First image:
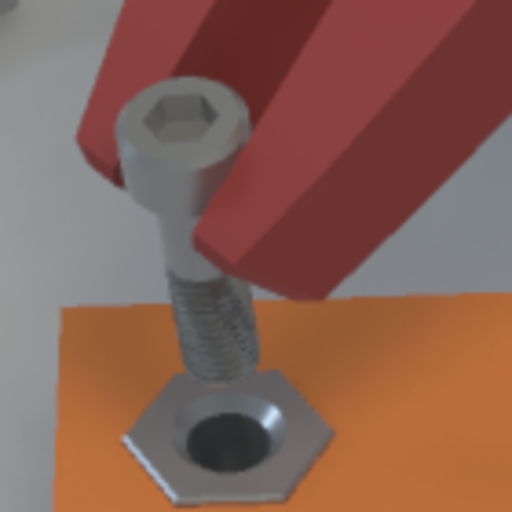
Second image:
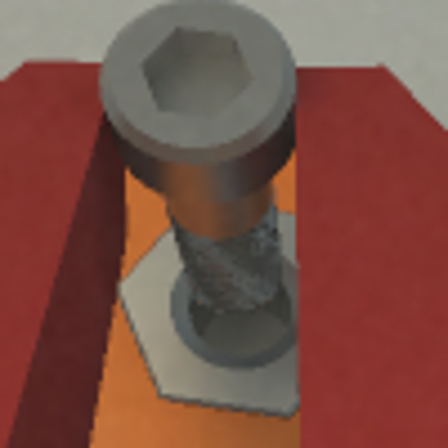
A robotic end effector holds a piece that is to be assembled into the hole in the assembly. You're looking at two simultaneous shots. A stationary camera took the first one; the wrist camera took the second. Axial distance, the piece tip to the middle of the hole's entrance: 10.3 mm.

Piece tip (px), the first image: (222, 359)
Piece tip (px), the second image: (234, 271)
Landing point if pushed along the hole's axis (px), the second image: (239, 300)

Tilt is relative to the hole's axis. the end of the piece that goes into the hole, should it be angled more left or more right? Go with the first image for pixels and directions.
left

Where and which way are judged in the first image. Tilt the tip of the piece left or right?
Left
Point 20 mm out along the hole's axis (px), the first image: (221, 284)
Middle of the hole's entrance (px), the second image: (239, 305)
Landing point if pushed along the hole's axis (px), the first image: (225, 434)
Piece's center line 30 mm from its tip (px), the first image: (185, 148)
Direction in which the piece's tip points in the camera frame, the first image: [0.14, 0.68, 0.72]
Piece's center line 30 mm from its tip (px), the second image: (201, 101)

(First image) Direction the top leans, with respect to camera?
Toward the camera.

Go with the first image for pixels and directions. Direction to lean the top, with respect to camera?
Away from the camera.
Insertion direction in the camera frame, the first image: [0.06, 0.76, 0.65]
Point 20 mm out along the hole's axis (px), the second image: (230, 245)
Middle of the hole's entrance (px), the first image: (228, 432)

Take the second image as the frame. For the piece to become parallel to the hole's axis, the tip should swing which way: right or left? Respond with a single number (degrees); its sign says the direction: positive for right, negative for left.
-2

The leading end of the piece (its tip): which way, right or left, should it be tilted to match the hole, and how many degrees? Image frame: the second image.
Left, 2°
